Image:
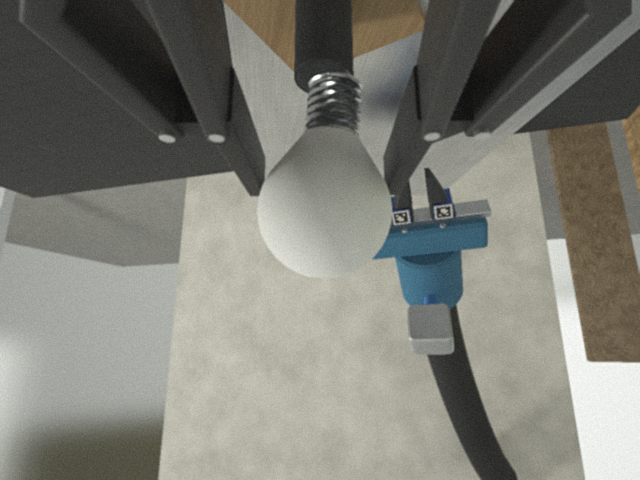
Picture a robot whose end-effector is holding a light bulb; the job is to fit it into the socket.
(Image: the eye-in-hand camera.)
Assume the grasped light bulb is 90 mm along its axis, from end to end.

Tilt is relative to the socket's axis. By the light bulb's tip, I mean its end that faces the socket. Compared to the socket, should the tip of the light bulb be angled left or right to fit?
Left.

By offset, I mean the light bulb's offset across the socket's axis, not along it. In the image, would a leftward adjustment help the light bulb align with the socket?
Yes

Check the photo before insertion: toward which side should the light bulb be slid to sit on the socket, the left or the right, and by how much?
The left, 5.8 mm

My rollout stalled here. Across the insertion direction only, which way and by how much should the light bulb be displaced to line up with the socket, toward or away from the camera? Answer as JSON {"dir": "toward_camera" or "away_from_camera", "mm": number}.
{"dir": "away_from_camera", "mm": 8.4}

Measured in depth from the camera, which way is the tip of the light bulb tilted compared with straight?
Toward the camera

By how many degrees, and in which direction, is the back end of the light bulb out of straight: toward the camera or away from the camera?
8°, away from the camera
